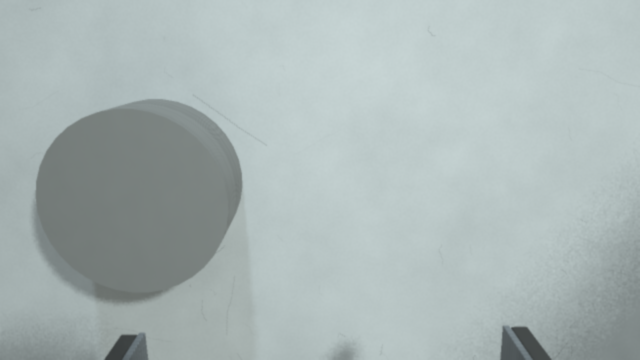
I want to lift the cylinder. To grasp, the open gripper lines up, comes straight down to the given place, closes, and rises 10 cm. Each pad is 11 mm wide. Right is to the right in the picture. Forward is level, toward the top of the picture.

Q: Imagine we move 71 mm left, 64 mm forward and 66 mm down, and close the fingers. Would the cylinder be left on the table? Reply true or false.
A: true

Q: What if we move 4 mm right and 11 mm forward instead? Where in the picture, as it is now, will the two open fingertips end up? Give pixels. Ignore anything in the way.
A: (158, 312) and (518, 305)
